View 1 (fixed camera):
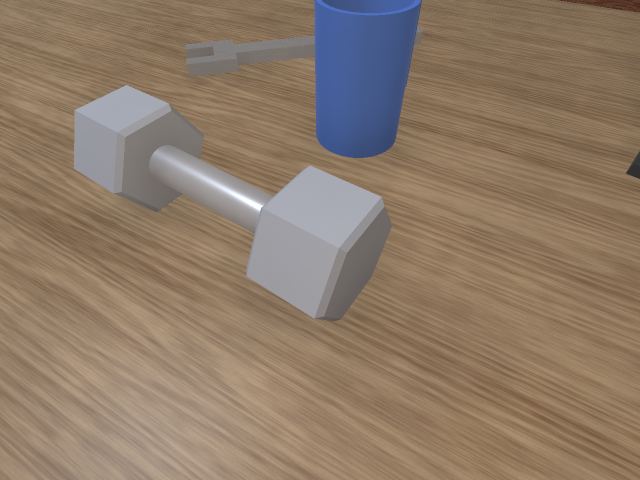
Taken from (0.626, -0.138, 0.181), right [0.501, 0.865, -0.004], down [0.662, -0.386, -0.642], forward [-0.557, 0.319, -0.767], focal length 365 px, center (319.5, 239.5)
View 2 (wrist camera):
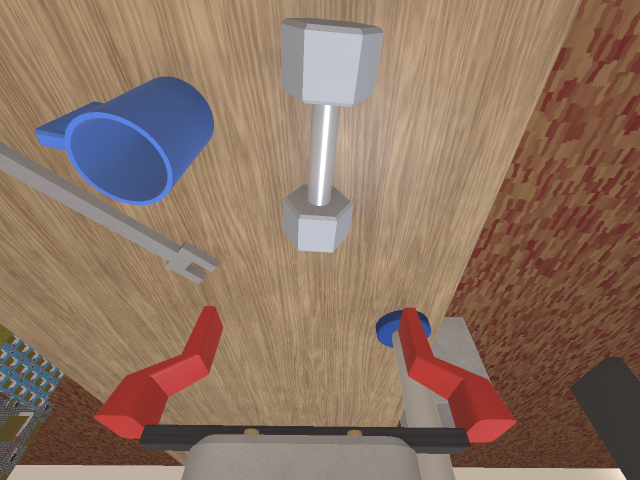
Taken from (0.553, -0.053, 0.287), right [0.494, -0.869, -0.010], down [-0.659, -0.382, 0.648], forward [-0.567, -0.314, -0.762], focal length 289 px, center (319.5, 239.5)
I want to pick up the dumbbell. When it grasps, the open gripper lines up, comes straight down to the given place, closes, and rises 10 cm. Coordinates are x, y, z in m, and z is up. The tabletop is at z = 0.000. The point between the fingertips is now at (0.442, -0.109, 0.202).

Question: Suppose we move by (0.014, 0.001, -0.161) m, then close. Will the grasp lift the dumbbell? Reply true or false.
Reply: false

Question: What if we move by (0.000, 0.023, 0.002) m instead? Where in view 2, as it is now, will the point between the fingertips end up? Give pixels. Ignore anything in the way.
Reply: (267, 307)

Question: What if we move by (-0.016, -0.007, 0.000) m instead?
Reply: (307, 337)
